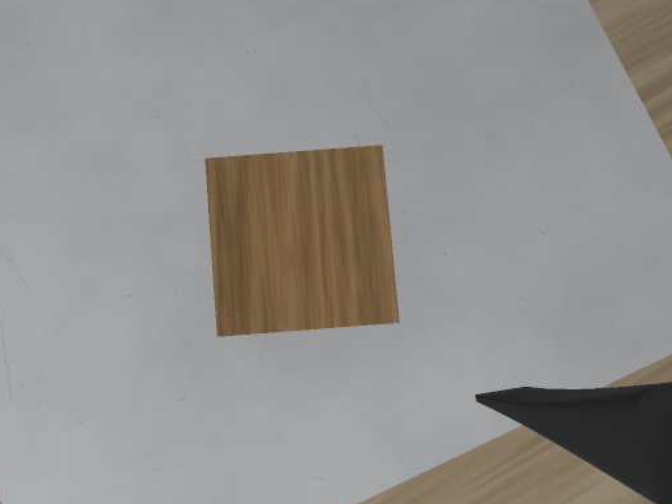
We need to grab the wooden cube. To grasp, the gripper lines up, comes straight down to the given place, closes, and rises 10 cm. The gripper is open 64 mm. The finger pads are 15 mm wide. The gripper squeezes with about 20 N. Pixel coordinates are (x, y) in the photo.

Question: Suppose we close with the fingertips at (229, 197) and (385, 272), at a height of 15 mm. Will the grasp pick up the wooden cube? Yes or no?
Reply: No
